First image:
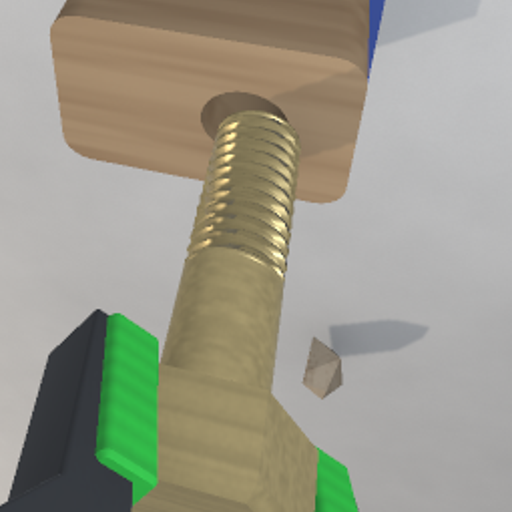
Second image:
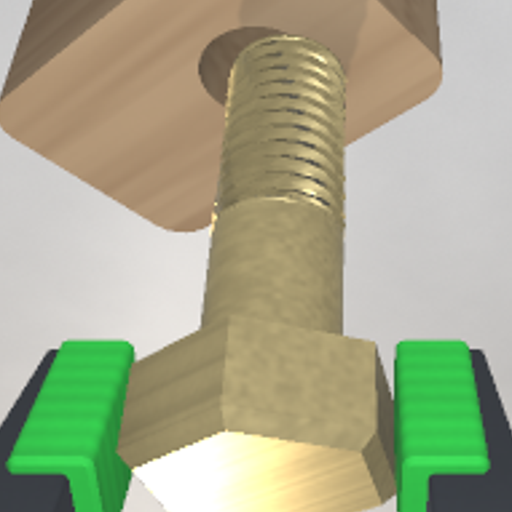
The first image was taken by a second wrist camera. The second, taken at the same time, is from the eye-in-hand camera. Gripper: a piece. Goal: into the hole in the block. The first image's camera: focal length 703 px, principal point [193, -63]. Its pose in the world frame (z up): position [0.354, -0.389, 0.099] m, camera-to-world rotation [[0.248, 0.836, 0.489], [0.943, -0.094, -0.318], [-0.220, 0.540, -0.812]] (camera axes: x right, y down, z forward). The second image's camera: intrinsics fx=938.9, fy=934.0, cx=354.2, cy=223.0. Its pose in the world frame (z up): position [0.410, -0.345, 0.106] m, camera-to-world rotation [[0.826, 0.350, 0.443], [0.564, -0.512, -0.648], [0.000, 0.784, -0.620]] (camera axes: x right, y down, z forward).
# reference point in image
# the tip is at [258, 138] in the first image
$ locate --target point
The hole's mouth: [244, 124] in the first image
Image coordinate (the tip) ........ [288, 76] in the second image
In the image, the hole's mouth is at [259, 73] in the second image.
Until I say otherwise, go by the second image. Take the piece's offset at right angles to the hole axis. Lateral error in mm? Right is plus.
3.9 mm
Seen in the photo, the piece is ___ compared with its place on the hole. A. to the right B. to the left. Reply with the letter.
A
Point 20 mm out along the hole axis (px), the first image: [224, 218]
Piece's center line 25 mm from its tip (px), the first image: [236, 261]
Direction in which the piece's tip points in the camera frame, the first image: [0.22, -0.54, 0.81]
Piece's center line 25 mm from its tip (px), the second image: [279, 218]
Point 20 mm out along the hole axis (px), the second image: [249, 184]
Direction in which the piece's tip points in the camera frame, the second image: [0.00, -0.78, 0.62]
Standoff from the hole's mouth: 0.2 mm
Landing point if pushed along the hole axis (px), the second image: [288, 75]
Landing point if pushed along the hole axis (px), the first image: [259, 137]
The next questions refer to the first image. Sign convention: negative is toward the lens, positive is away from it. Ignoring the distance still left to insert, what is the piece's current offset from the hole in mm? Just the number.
2.5
